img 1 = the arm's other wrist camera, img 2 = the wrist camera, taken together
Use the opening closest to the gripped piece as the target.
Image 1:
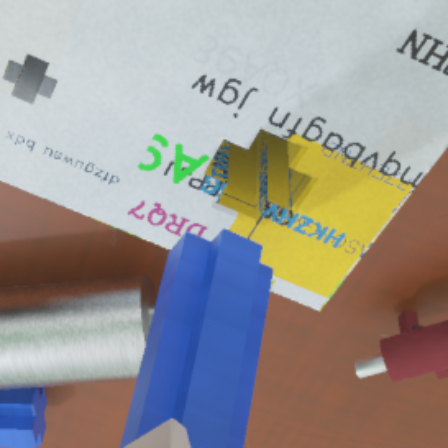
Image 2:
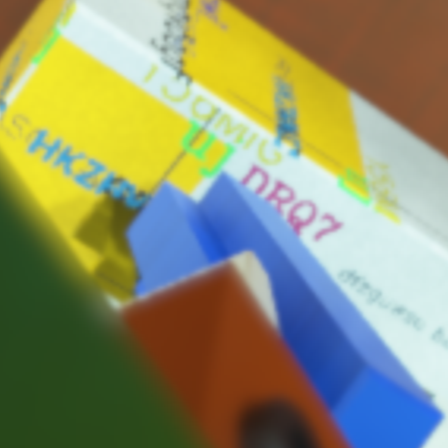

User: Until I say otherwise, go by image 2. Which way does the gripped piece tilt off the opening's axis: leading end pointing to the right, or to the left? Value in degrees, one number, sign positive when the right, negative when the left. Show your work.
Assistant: Leading end at (204, 244)
10 mm back along its center line: (220, 274)
If it were straight, that would be at (201, 299)
The difference has a component of 16.3 px to the right
At about 10.84 px/mm, that's 16.3 / 10.84 = 1.5 mm
Its rear end leans asin(1.5 / 10) = 9° that way, so its leading end points to the left
Answer: -9

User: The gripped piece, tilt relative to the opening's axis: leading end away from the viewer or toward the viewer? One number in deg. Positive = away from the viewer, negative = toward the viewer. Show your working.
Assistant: Leading end at (204, 244)
10 mm back along its center line: (220, 274)
If it were straight, that would be at (201, 299)
The difference has a component of 24.1 px toward the viewer
At about 9.2 px/mm, that's 24.1 / 9.2 = 2.6 mm
Its rear end leans asin(2.6 / 10) = 15° that way, so its leading end points away from the viewer
Answer: +15

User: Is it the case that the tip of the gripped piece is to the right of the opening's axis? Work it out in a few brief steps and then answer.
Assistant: Leading end at (204, 244), opening at (147, 254)
Gap along the axis ≈ 9.7 mm
Pushed straight in, it lands at (206, 197)
Its miss has a component of 53.4 px to the right
Scale that way ≈ 9.35 px/mm
Offset = 53.4 / 9.35 = 5.7 mm
Answer: Yes

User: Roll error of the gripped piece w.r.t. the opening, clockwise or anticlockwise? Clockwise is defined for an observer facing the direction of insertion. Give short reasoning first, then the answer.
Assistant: Across its leading end, its midline runs from (163, 298) to (244, 189)
Matched to the opening, that would run from (165, 299) to (242, 188)
So it's rolled about 2° clockwise
Answer: Clockwise

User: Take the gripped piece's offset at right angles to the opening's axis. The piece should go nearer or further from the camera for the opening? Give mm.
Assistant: Further, 7.5 mm.

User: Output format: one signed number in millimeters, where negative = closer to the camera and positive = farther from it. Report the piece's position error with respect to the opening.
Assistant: -7.5

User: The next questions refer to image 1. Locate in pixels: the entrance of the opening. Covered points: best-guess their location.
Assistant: (257, 177)

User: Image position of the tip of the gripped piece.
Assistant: (221, 257)

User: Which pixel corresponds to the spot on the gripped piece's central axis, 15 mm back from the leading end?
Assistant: (203, 343)

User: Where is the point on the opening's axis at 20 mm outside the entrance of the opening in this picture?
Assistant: (256, 260)

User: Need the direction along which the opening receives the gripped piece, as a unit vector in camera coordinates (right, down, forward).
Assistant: [0.10, -0.62, 0.78]

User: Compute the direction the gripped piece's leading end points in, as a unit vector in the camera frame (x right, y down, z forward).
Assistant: [0.21, -0.80, 0.56]

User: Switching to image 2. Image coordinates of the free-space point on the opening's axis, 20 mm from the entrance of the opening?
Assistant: (134, 364)

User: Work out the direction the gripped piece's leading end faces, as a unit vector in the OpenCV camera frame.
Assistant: [-0.28, -0.19, 0.94]

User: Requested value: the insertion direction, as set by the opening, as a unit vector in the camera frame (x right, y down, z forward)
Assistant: [-0.10, -0.44, 0.89]

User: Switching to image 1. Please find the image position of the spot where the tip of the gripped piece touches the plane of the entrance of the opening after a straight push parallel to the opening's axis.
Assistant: (224, 219)

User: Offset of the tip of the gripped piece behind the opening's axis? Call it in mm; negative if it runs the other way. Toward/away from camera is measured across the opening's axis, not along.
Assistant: +8.1

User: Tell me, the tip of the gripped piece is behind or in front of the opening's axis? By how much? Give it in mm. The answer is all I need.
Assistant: 8.1 mm behind

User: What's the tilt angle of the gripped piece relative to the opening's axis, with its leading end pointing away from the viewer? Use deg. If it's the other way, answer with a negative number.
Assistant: -16
